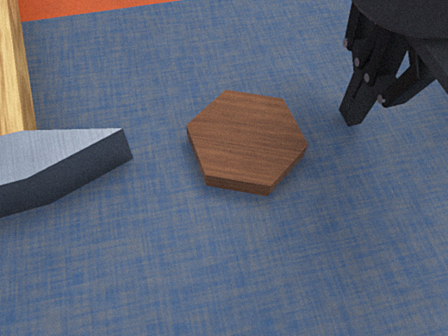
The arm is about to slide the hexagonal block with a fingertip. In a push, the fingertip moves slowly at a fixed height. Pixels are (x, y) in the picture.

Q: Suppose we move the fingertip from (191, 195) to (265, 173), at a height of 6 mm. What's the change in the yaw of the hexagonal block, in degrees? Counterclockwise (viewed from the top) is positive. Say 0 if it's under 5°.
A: 34
